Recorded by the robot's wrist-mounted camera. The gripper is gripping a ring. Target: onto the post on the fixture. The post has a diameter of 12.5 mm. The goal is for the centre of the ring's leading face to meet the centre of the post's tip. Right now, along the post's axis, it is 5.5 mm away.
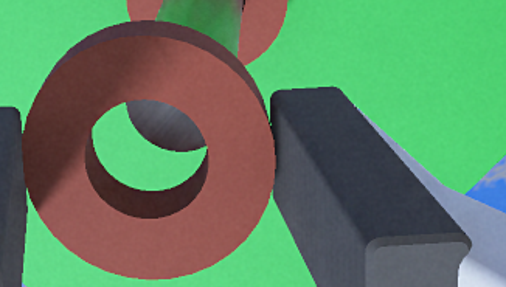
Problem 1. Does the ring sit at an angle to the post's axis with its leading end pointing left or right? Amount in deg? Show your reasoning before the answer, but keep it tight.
Leading end at (149, 135)
10 mm back along its center line: (144, 167)
If it were straight, that would be at (138, 172)
The difference has a component of 5.0 px right
At about 9.76 px/mm, that's 5.0 / 9.76 = 0.5 mm
Its rear end leans asin(0.5 / 10) = 3° that way, so its leading end points left
Answer: Left, 3 degrees
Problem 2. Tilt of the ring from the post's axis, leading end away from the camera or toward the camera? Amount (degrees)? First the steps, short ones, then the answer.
If it were straight, the ring would be seen about 23° from end-on
It's seen about 19° from end-on
Its rear end leans 23 - 19 = 4° toward the camera, so its leading end points away from the camera
Answer: Away, 4 degrees
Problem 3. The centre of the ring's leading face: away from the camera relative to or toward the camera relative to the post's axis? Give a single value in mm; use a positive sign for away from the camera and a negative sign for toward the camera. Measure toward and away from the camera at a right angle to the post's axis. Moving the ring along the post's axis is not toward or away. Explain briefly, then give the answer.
Leading end at (149, 135), post at (178, 102)
Gap along the axis ≈ 5.5 mm
Pushed straight on, it lands at (155, 117)
Its miss has a component of 21.8 px away from the camera
Scale that way ≈ 7.94 px/mm
Offset = 21.8 / 7.94 = 2.7 mm
Answer: 2.7
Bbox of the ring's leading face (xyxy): [33, 19, 270, 247]
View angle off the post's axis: 21 degrees
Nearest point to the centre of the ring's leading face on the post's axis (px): (173, 119)
